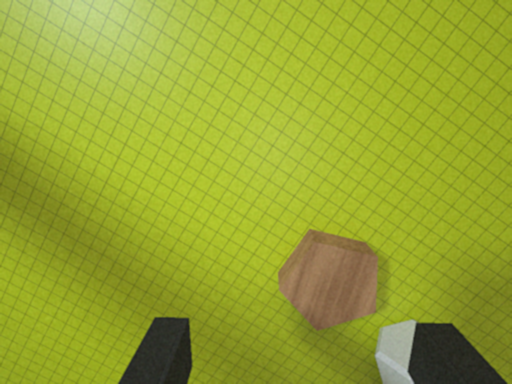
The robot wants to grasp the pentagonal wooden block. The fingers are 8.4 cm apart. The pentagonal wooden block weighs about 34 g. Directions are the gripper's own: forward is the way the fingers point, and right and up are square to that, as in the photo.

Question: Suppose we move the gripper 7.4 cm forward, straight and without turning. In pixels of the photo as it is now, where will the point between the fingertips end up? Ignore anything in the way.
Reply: [285, 253]

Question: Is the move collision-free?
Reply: No
